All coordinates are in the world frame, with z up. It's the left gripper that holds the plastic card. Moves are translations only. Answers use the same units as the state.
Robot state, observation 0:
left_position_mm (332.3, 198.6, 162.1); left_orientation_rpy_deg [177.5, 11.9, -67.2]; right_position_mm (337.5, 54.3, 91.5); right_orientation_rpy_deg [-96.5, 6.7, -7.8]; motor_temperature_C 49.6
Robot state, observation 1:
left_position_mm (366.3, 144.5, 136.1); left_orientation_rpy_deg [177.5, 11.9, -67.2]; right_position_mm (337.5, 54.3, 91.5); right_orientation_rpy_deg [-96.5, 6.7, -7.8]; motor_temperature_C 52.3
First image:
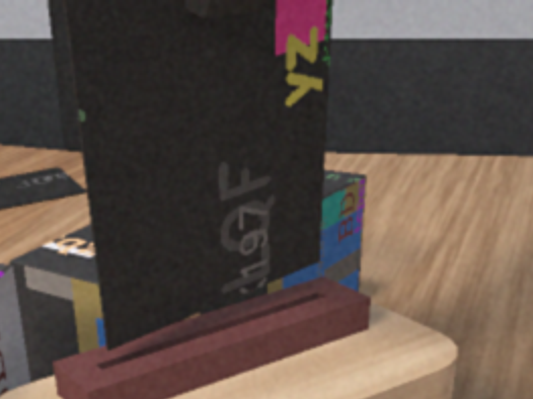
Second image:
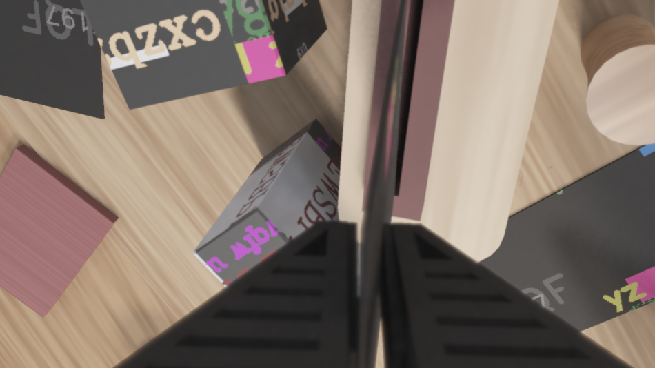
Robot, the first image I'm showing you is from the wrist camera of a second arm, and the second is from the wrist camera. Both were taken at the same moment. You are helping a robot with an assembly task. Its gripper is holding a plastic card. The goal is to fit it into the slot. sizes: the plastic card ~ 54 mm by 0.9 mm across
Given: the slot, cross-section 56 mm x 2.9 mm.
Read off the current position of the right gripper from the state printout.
(337.5, 54.3, 91.5)
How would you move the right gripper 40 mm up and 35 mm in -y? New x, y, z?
(337.5, 19.3, 131.5)
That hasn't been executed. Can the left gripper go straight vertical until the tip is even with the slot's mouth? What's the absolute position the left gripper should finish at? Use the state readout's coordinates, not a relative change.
(366.3, 144.5, 131.2)
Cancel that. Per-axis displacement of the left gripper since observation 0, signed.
(34.0, -54.1, -26.0)
